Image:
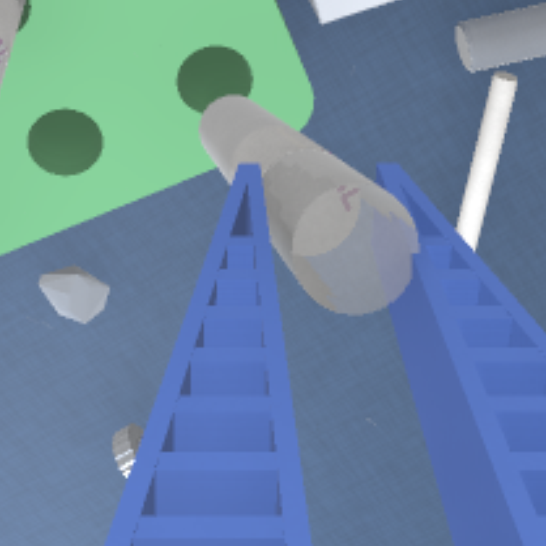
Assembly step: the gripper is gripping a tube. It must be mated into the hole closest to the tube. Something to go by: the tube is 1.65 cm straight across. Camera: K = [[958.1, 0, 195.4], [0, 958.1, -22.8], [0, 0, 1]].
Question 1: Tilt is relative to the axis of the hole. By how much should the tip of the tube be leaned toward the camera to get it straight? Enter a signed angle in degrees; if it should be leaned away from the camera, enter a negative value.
20°
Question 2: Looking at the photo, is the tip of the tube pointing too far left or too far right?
It's pointing too far left.
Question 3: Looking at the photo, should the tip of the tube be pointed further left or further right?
It should be pointed further right.
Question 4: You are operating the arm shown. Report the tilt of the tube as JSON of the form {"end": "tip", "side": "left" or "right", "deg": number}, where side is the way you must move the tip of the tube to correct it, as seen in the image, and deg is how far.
{"end": "tip", "side": "right", "deg": 6}
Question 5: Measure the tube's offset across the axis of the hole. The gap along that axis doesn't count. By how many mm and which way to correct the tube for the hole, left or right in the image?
2.0 mm left
